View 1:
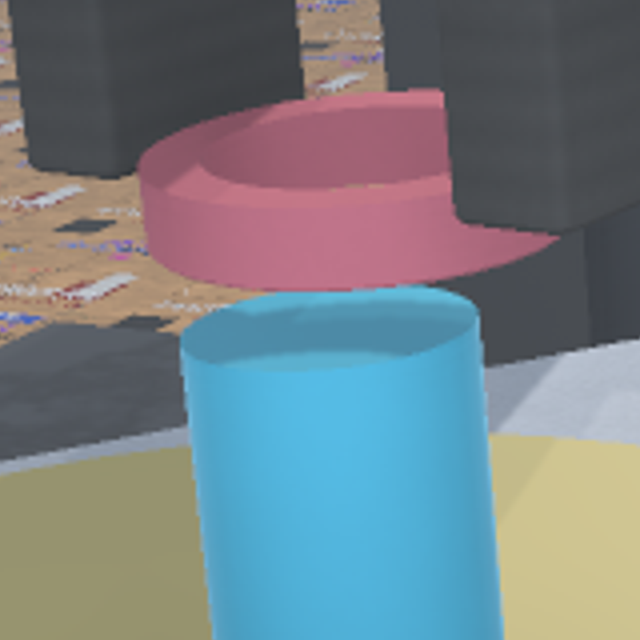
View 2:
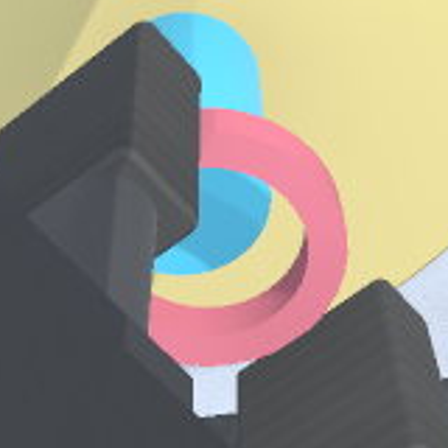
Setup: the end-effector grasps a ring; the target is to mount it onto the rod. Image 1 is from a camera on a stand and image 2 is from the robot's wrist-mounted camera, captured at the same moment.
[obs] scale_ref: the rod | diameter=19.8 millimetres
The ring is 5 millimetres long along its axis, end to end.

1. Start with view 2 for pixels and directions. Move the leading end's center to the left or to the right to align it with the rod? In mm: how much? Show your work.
Leading end at [207, 227], rod at [180, 198]
Gap along the axis ≈ 6.4 mm
Pushed straight on, it lands at [207, 199]
Its miss has a component of 26.6 px to the right
Scale that way ≈ 9.18 px/mm
Offset = 26.6 / 9.18 = 2.9 mm
So: Left, 2.9 mm
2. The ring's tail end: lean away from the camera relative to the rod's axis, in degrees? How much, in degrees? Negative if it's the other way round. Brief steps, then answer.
Leading end at [207, 227]
10 mm back along its center line: [206, 280]
If it were straight, that would be at [206, 277]
The difference has a component of 2.6 px further from the camera
At about 8.62 px/mm, that's 2.6 / 8.62 = 0.3 mm
Its tail end leans asin(0.3 / 10) = 2° that way, so its leading end points nearer to the camera
So: 2
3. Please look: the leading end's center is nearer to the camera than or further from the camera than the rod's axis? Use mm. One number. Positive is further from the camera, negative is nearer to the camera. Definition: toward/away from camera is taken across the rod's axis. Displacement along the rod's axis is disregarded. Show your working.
View 2: leading end at [207, 227], rod at [180, 198]
View 1: leading end at [363, 226], rod at [328, 325]
Let g be the gap along the axis, d the offset away from view 2's camera, and s the offset to the right in view 2
s ≈ 2.9 mm
In view 2 it looks 3.0 mm out along the axis: 0.47 g + 0.88 d - 0.02 s = 3.0
In view 1 it looks 6.2 mm out along the axis: 0.96 g - 0.28 d + 0.03 s = 6.2
Solving: g = 6.4 mm, d = 0.1 mm
So: 0.1
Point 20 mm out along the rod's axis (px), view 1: [299, 25]
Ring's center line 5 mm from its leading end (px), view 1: [357, 152]
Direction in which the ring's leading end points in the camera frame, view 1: [0.08, 0.93, 0.35]
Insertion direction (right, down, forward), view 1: [0.09, 0.94, 0.33]
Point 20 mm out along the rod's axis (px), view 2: [176, 296]
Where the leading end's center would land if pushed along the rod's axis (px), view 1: [372, 320]
